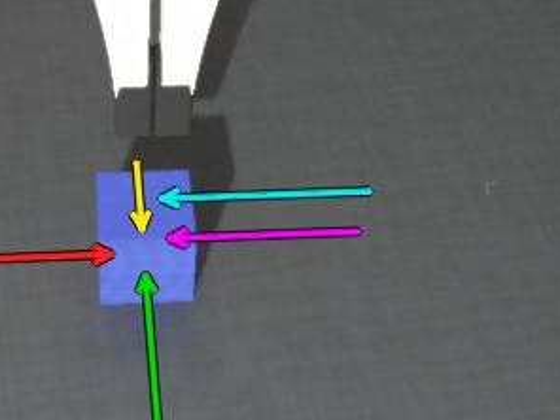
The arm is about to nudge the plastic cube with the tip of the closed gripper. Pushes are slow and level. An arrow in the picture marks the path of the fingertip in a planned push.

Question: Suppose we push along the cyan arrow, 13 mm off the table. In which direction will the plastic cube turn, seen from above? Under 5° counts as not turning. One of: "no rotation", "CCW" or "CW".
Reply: CCW
